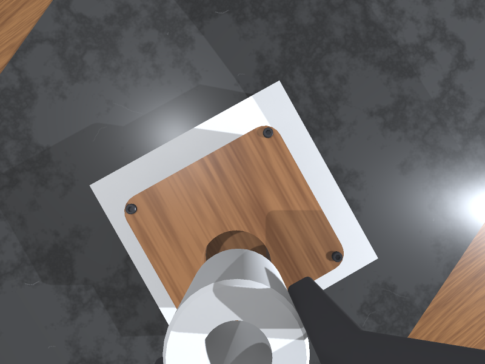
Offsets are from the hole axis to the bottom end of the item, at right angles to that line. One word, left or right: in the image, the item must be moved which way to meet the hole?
left

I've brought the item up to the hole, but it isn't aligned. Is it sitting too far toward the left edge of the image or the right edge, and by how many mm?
The right edge, 1.1 mm

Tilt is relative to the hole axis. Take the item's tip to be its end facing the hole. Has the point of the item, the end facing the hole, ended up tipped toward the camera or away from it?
Away from it

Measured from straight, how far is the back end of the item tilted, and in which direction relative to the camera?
3°, toward the camera
